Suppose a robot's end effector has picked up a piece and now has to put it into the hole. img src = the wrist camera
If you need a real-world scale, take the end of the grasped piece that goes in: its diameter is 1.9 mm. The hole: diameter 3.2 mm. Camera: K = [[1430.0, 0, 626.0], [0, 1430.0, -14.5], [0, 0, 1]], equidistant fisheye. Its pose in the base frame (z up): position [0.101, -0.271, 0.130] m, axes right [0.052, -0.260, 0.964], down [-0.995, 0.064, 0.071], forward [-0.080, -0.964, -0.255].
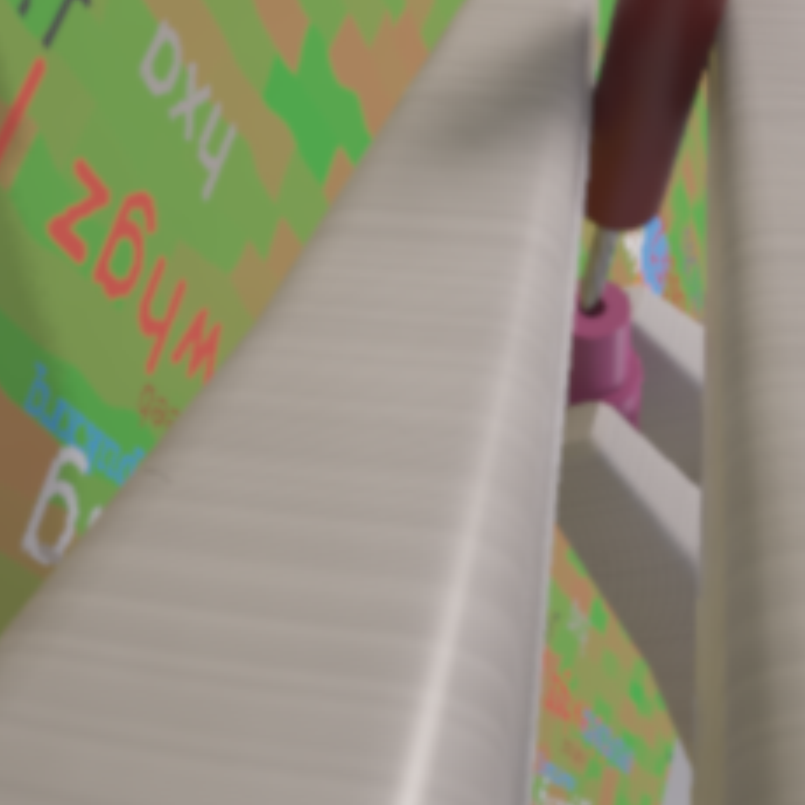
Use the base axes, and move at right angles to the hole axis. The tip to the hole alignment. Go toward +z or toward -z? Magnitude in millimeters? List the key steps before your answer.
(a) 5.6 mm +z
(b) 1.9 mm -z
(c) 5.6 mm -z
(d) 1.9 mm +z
Move to the right ≈ 0.6 mm, along [0.03, -0.28, 0.96]
Move away from the viewer ≈ 24.9 mm, along [0.54, -0.81, -0.25]
z: 0.6 × 0.96 + 24.9 × -0.25 = -5.6 mm
Final answer: c

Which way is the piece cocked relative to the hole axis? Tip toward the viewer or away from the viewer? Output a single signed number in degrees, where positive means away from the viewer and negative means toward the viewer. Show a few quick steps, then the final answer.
Tip at (585, 308)
30 mm back along its center line: (653, 63)
If it were straight, that would be at (589, 11)
The difference has a component of 44.2 px toward the viewer
At about 9.87 px/mm, that's 44.2 / 9.87 = 4.5 mm
Its tail end leans asin(4.5 / 30) = 9° that way, so its tip points away from the viewer
Final answer: +9

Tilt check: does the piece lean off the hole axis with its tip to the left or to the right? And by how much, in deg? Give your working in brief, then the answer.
Tip at (585, 308)
30 mm back along its center line: (653, 63)
If it were straight, that would be at (589, 11)
The difference has a component of 63.2 px to the right
At about 15.62 px/mm, that's 63.2 / 15.62 = 4.0 mm
Its tail end leans asin(4.0 / 30) = 8° that way, so its tip points to the left
Final answer: left, 8°

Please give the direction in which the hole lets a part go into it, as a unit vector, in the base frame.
[-0.84, -0.52, -0.13]

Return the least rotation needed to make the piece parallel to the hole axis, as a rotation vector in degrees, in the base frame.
[-4, 9, -6]

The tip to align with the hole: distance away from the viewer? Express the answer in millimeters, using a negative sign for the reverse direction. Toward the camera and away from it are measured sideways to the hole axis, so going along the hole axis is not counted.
+24.9

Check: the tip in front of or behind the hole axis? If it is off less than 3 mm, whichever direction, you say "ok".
in front
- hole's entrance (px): (591, 306)
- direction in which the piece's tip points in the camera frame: [-0.16, 0.69, 0.71]
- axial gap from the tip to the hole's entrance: 29.4 mm
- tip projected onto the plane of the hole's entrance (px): (583, 505)
